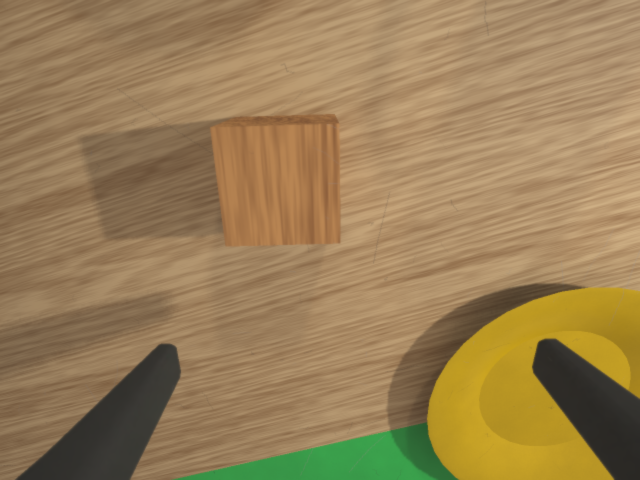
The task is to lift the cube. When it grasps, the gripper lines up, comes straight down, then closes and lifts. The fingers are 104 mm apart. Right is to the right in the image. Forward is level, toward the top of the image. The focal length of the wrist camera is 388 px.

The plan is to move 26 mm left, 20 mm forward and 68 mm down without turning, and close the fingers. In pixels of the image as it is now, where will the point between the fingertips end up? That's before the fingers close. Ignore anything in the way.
[285, 217]

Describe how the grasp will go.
It's held firmly, and lifts cleanly.
